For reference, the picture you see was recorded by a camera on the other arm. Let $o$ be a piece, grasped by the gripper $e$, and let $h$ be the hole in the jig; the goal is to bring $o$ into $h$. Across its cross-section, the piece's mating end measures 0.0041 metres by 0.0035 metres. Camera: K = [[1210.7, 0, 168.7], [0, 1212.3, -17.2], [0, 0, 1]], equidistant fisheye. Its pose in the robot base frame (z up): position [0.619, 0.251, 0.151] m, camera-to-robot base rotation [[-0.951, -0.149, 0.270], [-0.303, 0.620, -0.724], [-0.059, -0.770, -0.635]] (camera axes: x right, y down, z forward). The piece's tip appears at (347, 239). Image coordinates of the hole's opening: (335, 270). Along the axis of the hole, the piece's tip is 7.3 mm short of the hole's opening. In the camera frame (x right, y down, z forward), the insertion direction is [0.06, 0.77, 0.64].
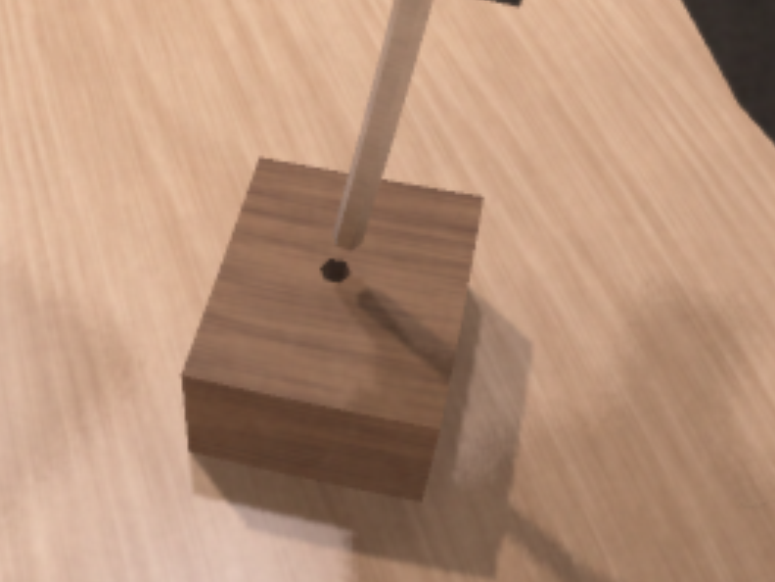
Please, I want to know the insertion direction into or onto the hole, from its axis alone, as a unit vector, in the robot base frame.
[0.00, 0.00, -1.00]

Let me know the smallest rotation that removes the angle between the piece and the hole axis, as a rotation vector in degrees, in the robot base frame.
[0, 7, 0]

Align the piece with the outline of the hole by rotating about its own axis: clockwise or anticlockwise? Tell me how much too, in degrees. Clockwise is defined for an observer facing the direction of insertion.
Can't tell exactly from this view: somewhere between 7 deg clockwise and 22 deg anticlockwise. A closer look or another angle would help.

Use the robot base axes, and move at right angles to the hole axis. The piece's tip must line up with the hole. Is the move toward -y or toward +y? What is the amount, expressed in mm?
0.1 mm -y

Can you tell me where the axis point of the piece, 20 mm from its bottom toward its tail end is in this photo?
(376, 137)

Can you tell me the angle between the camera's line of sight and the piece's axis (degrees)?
38

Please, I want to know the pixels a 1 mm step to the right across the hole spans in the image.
7.5

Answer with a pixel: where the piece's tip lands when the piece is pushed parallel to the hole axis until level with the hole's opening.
(344, 273)

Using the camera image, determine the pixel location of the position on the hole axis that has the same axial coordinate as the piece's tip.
(337, 237)

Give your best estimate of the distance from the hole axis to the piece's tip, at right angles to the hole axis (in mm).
1.2

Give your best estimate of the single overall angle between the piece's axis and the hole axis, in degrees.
7
